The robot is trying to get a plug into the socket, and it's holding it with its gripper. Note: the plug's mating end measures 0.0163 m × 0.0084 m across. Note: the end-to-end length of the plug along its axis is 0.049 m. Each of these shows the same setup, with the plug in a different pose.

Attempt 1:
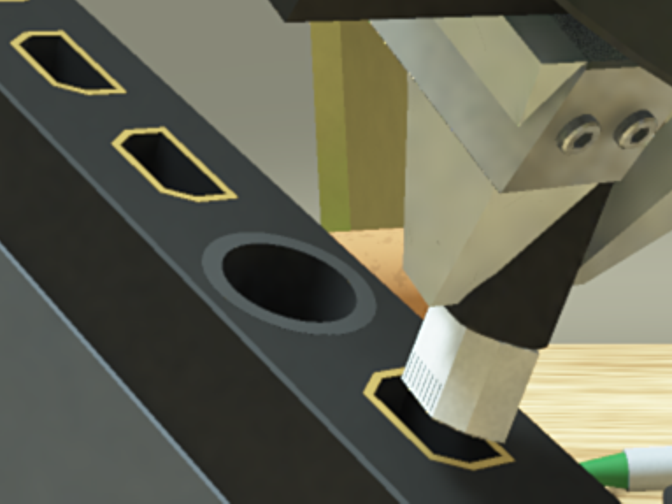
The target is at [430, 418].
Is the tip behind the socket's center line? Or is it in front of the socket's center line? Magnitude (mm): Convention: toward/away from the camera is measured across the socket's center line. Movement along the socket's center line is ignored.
4.9 mm in front
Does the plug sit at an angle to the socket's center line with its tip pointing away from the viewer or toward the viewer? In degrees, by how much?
15° toward
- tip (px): [447, 407]
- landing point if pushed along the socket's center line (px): [433, 443]

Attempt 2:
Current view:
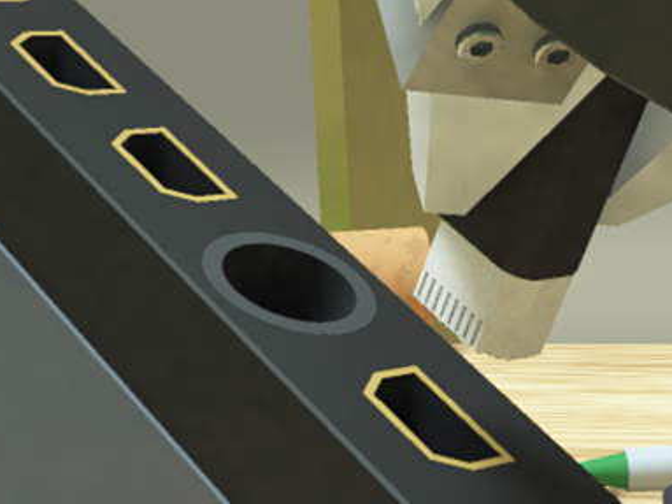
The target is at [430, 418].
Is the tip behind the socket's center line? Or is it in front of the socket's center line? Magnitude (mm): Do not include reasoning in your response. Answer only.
0.2 mm in front
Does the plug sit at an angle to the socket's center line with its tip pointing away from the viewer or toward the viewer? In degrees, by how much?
0°
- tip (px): [468, 320]
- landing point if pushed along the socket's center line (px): [430, 419]

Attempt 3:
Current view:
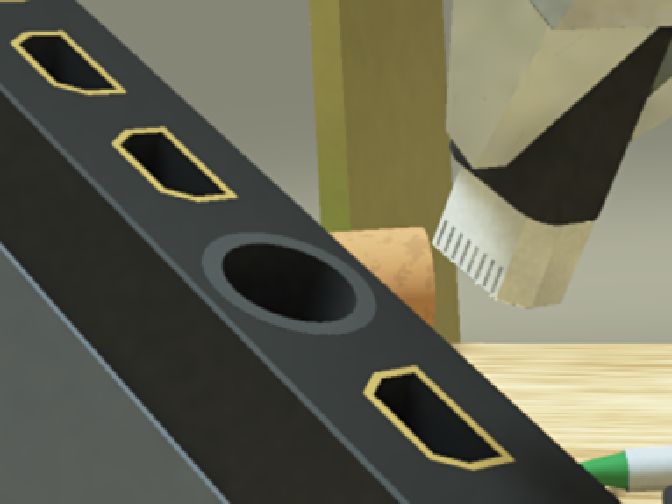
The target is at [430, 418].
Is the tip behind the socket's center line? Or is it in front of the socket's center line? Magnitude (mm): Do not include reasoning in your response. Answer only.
0.0 mm
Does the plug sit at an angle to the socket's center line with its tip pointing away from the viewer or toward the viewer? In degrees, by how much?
0°
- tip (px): [488, 269]
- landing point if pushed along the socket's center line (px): [430, 418]

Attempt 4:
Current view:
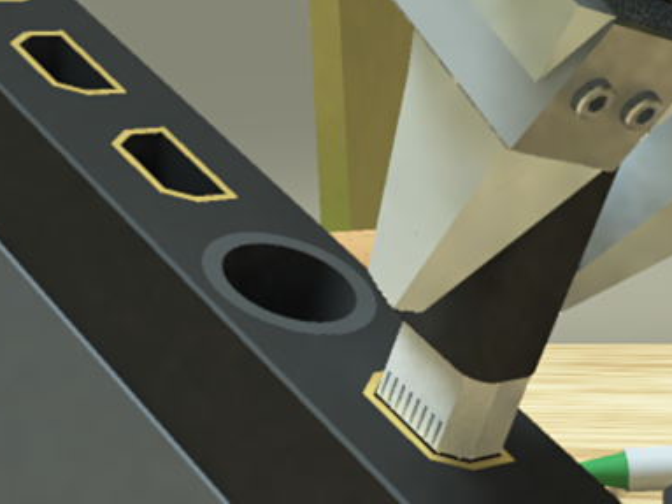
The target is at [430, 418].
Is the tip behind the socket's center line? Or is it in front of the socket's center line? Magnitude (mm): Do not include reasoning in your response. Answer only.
0.0 mm
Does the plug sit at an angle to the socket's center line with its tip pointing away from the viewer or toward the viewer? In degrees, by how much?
0°
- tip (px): [430, 417]
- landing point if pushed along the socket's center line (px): [430, 418]

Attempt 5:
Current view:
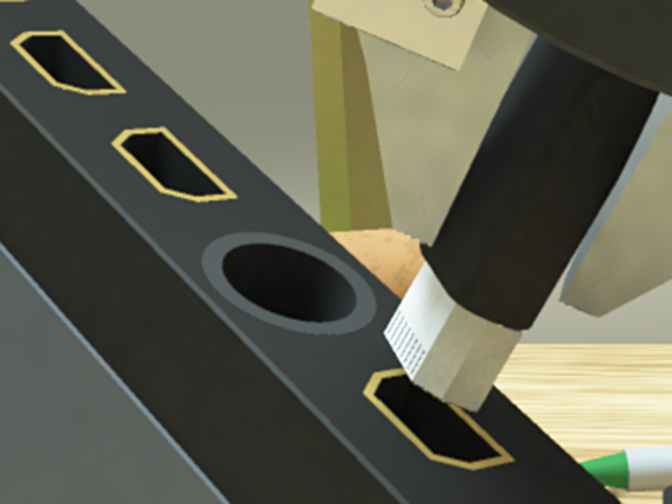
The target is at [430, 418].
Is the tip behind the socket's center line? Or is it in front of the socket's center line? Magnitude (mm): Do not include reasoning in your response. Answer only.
4.6 mm behind
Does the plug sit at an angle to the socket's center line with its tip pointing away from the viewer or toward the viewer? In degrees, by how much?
11° toward
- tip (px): [425, 368]
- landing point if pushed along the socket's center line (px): [416, 392]

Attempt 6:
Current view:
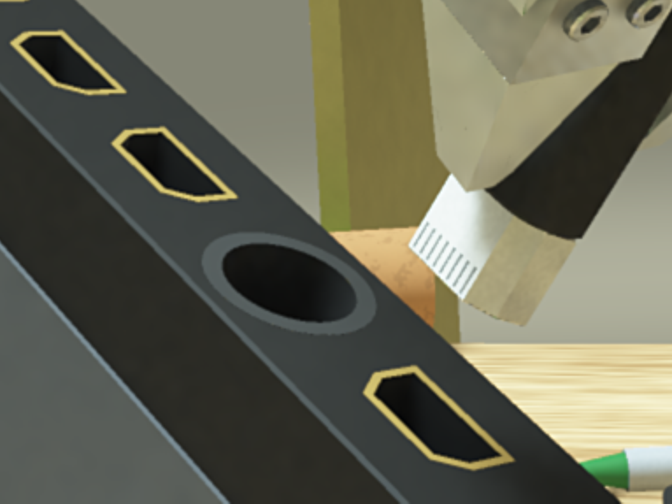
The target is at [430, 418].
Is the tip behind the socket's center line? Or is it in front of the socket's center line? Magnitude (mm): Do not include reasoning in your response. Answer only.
3.8 mm in front
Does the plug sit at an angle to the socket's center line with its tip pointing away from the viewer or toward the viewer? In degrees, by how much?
13° toward
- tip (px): [459, 281]
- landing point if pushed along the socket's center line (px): [404, 426]

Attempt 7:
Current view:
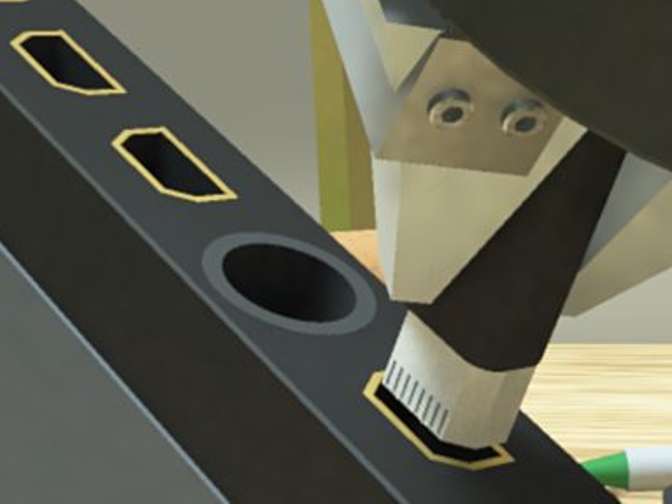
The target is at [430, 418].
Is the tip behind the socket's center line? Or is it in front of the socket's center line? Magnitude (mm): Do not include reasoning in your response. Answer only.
0.1 mm in front
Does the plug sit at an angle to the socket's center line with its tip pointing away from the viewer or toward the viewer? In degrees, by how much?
0°
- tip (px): [436, 407]
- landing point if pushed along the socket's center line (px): [431, 419]

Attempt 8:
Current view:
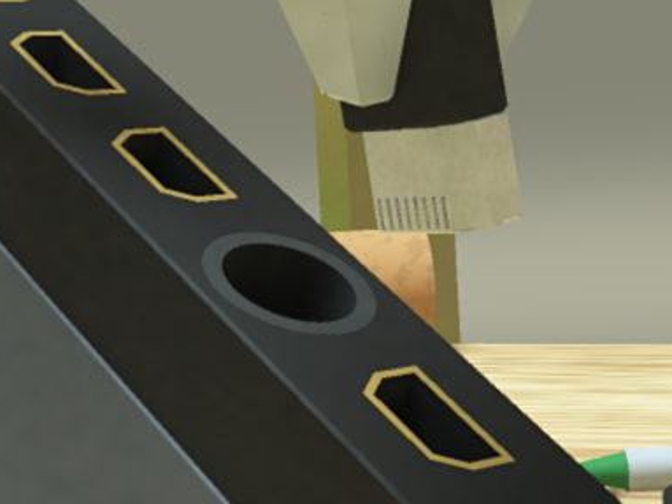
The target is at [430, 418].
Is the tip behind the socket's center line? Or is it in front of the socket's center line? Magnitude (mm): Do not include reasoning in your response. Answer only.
10.8 mm in front
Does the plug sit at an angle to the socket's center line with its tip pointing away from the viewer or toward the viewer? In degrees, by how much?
16° toward
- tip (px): [442, 225]
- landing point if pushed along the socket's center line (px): [361, 443]
